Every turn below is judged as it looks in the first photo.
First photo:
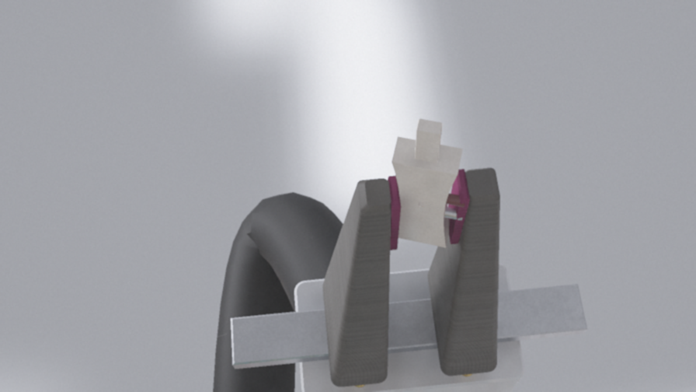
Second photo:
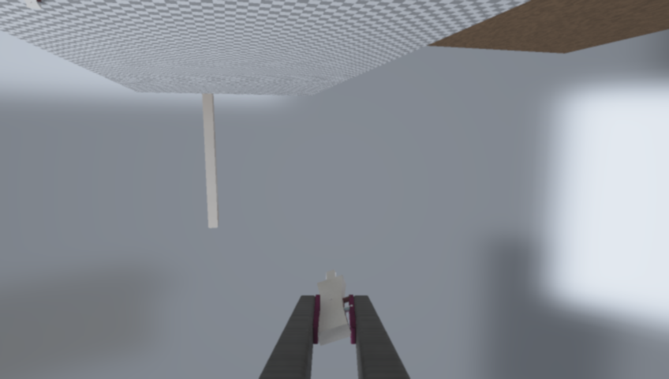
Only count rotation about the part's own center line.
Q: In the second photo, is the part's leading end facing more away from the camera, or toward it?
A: away
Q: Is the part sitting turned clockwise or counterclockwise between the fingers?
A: clockwise
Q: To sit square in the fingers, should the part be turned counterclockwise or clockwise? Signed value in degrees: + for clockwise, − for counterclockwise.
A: -19
